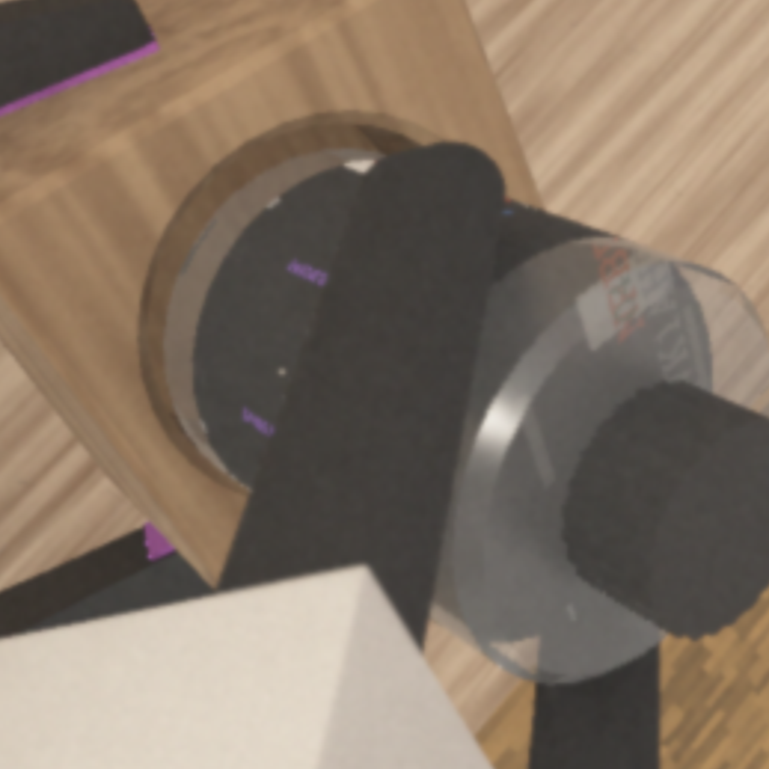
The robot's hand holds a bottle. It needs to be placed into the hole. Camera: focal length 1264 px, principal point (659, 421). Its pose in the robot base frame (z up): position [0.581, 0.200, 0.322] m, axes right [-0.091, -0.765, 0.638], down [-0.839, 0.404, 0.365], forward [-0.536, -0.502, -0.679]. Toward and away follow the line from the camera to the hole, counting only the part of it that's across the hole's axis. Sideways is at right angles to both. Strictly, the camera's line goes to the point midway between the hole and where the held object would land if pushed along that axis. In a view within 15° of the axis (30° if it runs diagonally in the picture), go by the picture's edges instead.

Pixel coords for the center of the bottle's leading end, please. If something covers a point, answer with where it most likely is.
(326, 322)
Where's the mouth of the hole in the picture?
(344, 317)
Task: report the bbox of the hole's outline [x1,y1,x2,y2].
[155, 127, 501, 491]
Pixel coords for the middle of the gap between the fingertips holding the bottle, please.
(528, 401)
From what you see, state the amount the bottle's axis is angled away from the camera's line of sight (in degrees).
37.0 deg
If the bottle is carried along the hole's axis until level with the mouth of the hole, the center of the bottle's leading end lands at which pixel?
(316, 316)
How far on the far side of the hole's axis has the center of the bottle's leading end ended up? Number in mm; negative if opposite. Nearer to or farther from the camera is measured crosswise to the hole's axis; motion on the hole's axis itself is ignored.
-3.7
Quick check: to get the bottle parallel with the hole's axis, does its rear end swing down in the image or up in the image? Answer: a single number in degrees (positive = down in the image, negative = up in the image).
+2.9
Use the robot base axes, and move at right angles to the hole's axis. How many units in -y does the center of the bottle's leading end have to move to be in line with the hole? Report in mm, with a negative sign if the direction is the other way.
+3.8
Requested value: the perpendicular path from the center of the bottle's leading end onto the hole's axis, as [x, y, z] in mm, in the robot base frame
[-1.7, -3.8, -0.1]
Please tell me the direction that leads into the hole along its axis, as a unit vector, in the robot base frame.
[0.00, 0.03, -1.00]
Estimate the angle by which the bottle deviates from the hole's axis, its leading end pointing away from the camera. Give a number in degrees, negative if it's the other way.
-3.6
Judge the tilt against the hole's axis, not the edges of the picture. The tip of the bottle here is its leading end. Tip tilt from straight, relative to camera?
3.6° toward the camera.
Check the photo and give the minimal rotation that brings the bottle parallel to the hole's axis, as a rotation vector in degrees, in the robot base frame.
[-5, 1, 0]
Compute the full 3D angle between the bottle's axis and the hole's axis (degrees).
4.7 deg
